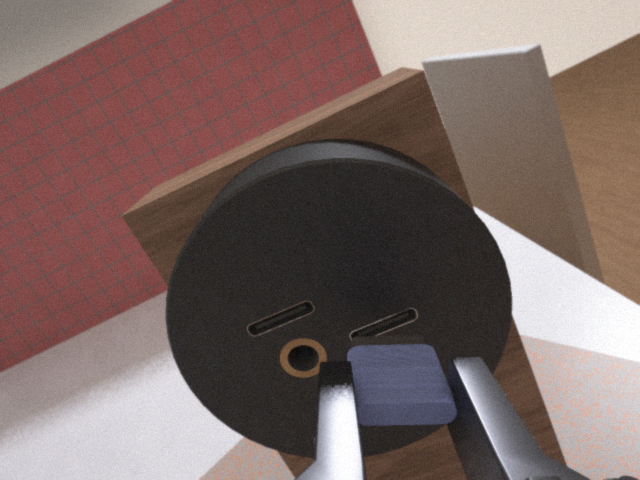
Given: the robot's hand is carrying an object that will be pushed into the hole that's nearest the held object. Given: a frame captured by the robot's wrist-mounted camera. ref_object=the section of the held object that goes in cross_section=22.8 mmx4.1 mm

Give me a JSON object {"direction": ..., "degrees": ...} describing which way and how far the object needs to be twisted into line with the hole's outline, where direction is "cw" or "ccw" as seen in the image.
{"direction": "ccw", "degrees": 24}
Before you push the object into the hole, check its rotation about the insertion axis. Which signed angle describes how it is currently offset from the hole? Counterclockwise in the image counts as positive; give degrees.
-24°
